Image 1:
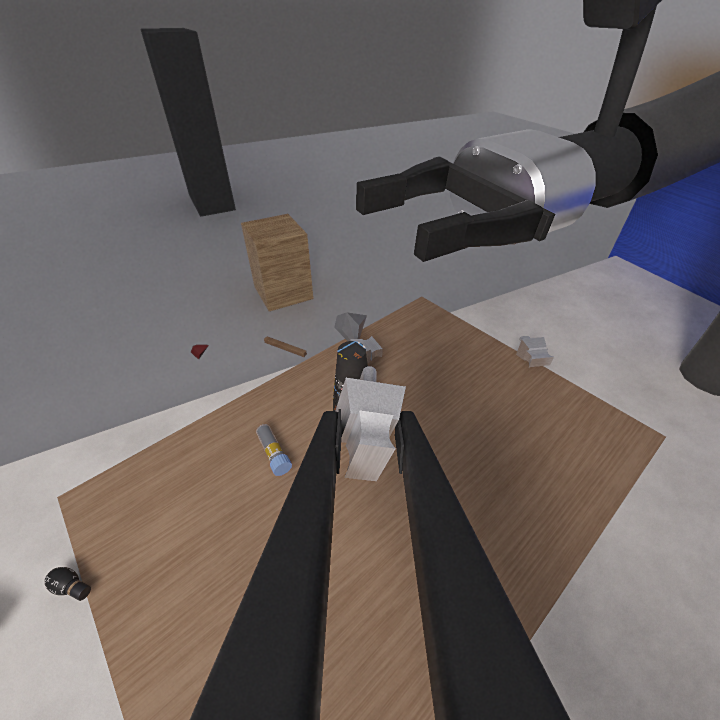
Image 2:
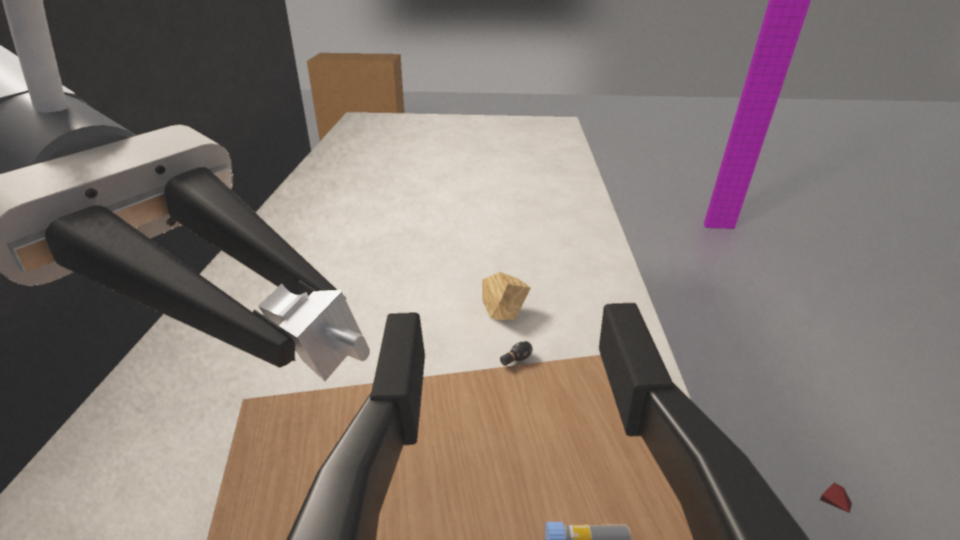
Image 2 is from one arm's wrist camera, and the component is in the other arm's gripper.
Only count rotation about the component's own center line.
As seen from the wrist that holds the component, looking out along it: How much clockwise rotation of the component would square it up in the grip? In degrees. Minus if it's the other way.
-13

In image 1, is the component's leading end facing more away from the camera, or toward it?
Away

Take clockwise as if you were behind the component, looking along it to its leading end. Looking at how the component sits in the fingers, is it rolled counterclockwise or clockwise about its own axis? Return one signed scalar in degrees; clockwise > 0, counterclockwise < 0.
+13

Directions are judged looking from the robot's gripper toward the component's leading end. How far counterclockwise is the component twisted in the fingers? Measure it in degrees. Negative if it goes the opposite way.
-13

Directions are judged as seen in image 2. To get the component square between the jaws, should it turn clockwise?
Yes
